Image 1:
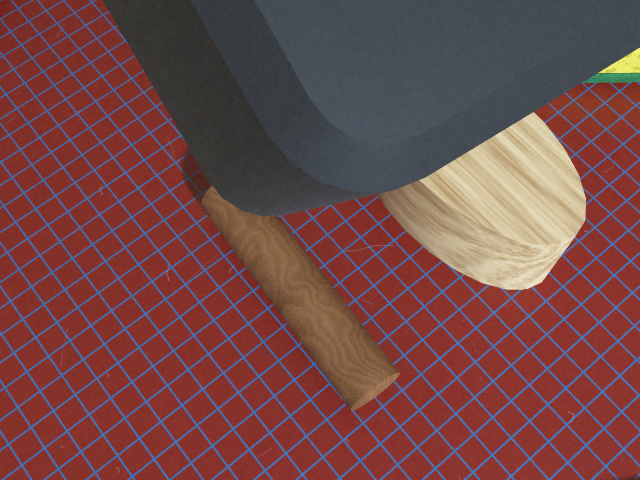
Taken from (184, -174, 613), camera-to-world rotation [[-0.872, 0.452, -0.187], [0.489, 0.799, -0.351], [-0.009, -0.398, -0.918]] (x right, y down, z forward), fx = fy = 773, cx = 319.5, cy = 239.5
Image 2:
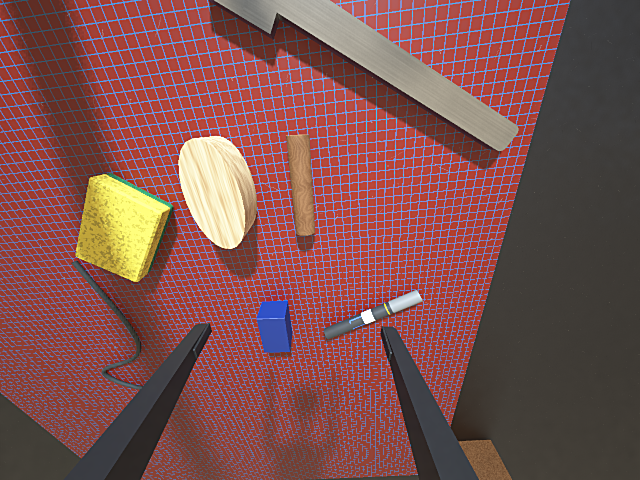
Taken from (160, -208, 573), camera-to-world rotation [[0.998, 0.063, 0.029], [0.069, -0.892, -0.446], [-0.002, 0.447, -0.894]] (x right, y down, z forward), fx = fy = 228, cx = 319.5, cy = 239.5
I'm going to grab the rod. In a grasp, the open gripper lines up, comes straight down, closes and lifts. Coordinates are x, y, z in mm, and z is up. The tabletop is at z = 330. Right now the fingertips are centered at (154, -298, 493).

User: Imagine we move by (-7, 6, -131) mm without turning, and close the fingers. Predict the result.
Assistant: The fingers miss it, and close on air.

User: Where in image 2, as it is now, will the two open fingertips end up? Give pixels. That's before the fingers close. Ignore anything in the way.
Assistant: (259, 218) and (343, 219)
